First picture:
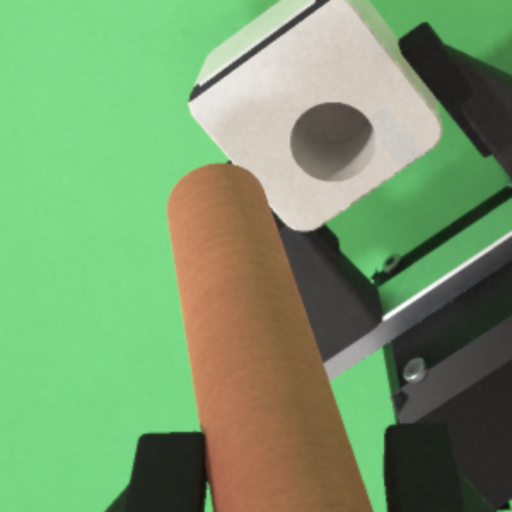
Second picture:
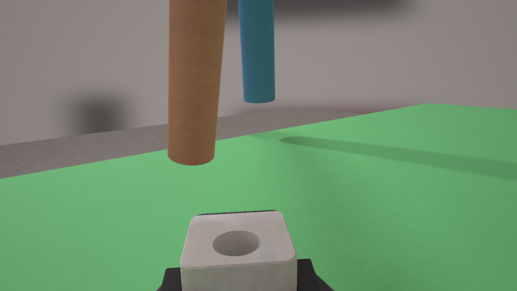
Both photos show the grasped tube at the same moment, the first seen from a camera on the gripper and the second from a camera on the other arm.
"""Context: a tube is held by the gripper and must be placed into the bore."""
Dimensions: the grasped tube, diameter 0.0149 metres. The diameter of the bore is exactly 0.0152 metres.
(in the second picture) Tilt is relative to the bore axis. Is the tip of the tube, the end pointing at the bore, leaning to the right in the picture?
No
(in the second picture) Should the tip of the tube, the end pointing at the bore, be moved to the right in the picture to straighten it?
Yes
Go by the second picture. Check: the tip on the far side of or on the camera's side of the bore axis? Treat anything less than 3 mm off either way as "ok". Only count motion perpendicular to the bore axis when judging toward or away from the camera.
Far side
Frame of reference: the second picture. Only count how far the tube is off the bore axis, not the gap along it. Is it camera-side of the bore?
No.
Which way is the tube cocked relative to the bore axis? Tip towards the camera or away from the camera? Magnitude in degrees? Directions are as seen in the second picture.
Away, 13 degrees
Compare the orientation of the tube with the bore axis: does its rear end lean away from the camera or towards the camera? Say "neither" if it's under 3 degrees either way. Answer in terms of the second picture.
Towards
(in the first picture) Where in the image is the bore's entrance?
(333, 142)
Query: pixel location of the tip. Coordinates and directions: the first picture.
(217, 207)
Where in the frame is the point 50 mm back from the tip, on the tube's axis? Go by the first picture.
(274, 439)
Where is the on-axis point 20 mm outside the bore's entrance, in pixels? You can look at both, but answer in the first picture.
(331, 189)
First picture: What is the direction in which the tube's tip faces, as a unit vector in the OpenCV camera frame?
[-0.29, -0.37, 0.88]
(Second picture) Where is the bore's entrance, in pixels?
(236, 242)
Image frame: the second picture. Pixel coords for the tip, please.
(191, 154)
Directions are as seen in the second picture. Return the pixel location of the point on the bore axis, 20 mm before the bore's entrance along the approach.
(234, 182)
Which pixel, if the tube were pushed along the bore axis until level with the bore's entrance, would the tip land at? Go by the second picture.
(196, 228)
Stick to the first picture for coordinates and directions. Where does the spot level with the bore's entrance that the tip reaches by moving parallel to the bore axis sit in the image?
(235, 141)
